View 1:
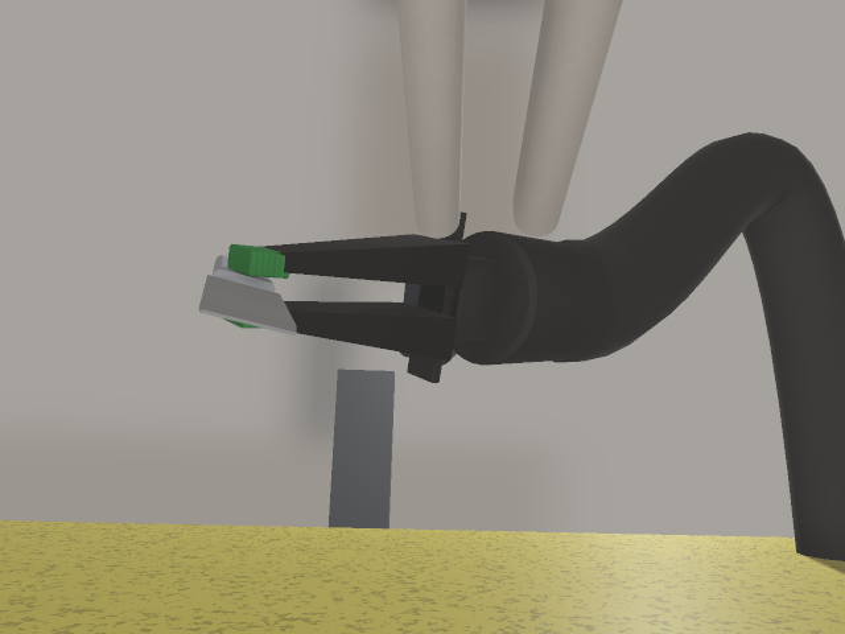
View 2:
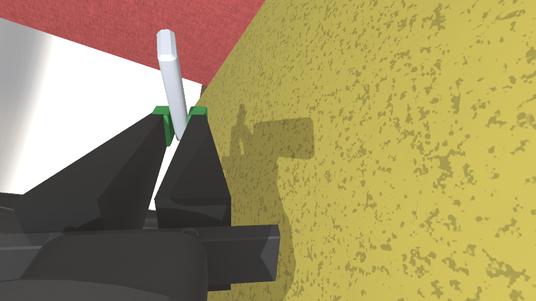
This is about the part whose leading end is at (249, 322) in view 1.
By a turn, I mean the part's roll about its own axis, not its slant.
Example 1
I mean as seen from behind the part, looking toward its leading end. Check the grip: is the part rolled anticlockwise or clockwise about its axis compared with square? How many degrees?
9 degrees anticlockwise
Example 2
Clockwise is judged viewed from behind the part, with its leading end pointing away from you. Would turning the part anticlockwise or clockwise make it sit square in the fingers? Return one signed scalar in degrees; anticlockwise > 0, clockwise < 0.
-9
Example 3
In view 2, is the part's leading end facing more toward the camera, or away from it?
away
